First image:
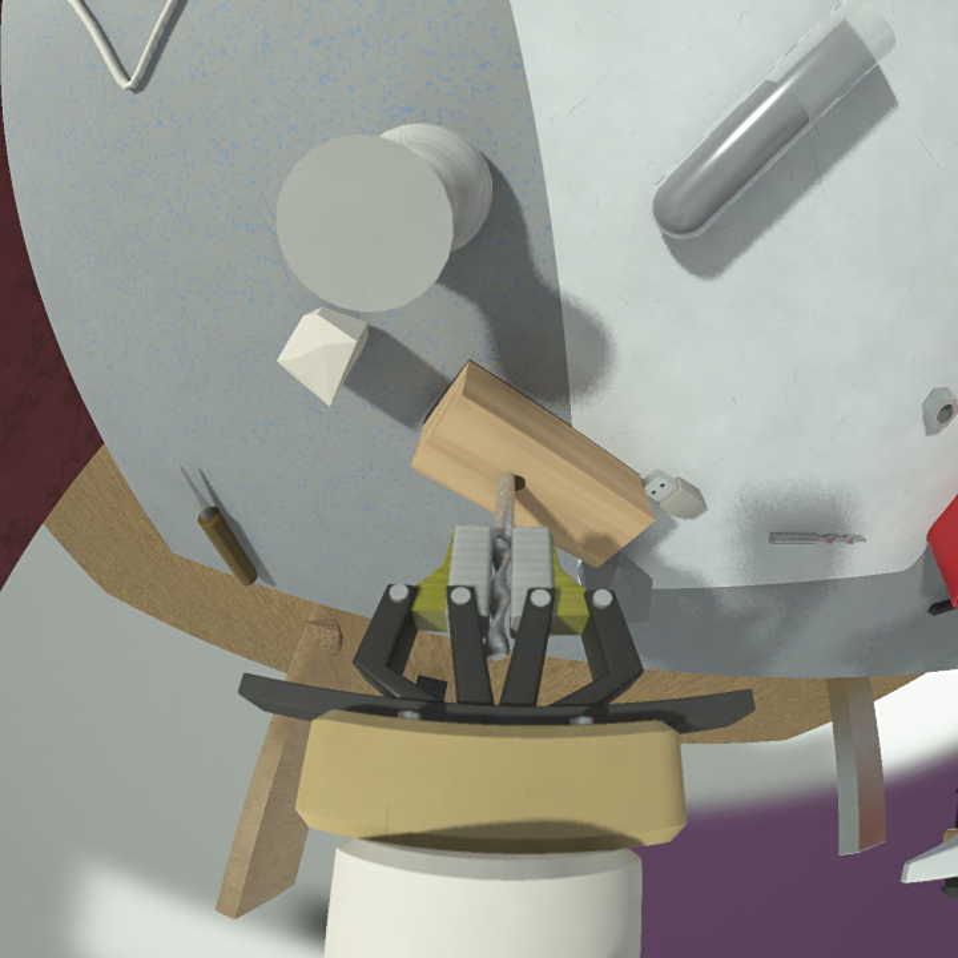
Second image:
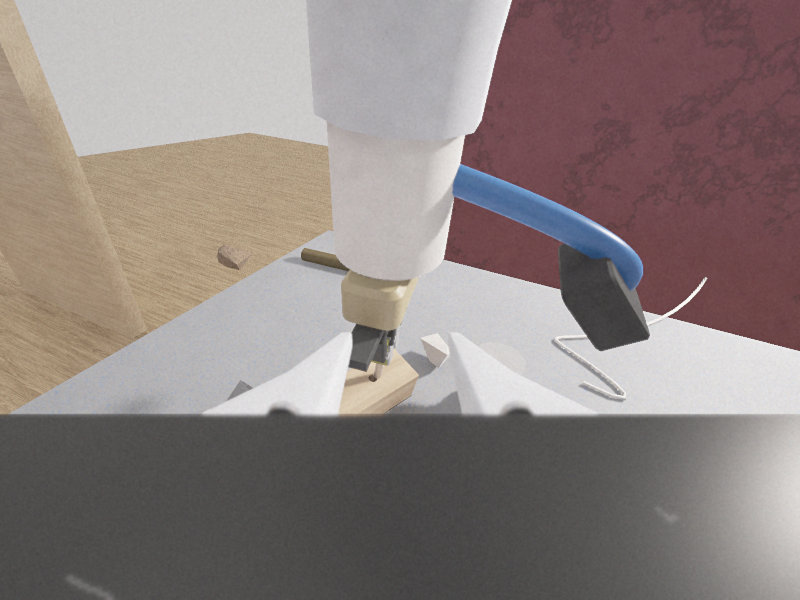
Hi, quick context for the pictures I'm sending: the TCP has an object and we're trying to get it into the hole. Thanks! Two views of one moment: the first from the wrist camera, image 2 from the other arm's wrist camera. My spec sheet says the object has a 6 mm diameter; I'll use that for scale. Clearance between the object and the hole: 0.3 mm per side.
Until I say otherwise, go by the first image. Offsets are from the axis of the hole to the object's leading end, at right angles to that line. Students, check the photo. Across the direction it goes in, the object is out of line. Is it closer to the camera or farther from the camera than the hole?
Closer
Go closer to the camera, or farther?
Farther.
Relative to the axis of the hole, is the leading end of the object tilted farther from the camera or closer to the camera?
closer
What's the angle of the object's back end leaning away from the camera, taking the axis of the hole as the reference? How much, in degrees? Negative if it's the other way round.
2
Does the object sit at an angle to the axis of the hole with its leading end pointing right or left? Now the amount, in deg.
1° right
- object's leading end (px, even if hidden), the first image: (506, 477)
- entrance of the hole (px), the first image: (516, 483)
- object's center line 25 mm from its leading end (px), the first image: (503, 531)
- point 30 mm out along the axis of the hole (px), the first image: (516, 546)
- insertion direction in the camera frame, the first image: [0.06, -0.60, 0.80]
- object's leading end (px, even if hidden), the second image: (377, 375)
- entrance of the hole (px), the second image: (373, 378)
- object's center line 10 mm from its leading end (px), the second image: (379, 367)
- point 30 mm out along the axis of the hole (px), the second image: (379, 353)
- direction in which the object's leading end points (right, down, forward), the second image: [-0.17, 0.75, 0.64]
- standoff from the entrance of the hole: 0.0003 m
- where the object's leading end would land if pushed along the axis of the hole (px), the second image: (377, 375)
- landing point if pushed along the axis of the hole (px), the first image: (506, 477)
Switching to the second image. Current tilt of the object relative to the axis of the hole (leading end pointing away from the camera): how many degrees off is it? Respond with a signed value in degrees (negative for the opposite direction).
-1
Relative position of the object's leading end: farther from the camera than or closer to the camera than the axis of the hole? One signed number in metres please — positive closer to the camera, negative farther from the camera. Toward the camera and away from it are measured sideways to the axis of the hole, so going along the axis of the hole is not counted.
-0.0031
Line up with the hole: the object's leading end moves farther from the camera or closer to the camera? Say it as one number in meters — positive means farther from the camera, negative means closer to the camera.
-0.0031
